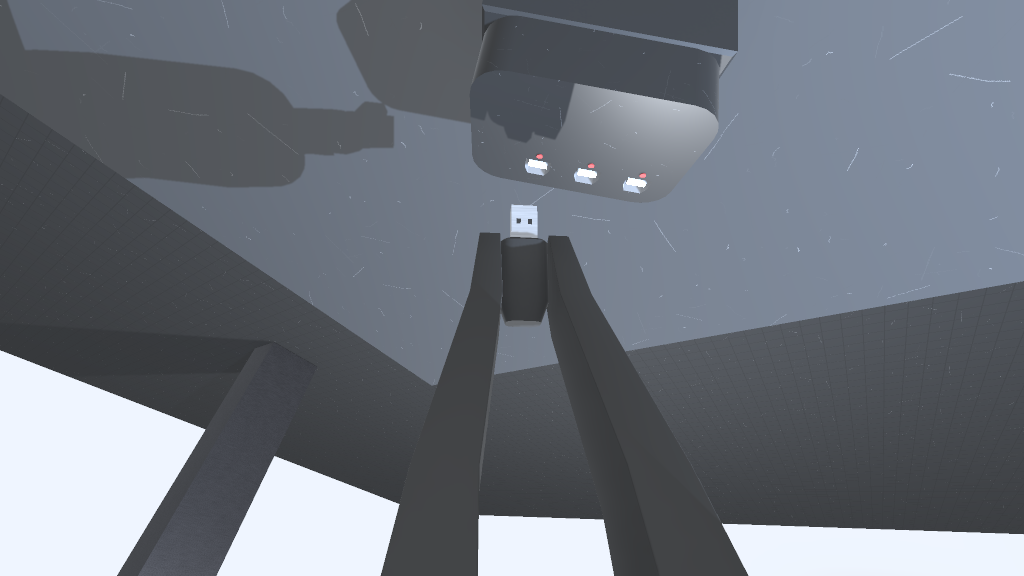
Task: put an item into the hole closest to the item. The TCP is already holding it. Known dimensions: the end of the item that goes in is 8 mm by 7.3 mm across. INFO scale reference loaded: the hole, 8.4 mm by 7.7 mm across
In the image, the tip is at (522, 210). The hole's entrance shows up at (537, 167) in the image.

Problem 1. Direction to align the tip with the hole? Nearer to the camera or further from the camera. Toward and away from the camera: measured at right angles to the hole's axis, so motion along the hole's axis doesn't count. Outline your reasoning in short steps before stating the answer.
Tip at (522, 210), hole at (537, 167)
Gap along the axis ≈ 19.2 mm
Pushed straight in, it lands at (532, 159)
Its miss has a component of 7.1 px nearer to the camera
Scale that way ≈ 1.79 px/mm
Offset = 7.1 / 1.79 = 4.0 mm
Answer: further
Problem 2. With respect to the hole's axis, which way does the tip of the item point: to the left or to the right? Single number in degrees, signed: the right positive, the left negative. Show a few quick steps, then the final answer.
Tip at (522, 210)
30 mm back along its center line: (522, 301)
If it were straight, that would be at (506, 299)
The difference has a component of 16.6 px to the right
At about 3.38 px/mm, that's 16.6 / 3.38 = 4.9 mm
Its rear end leans asin(4.9 / 30) = 9° that way, so its tip points to the left
Answer: -9
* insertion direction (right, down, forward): [0.17, -0.93, 0.32]
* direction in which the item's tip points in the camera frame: [0.01, -0.95, 0.30]
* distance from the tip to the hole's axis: 4.5 mm
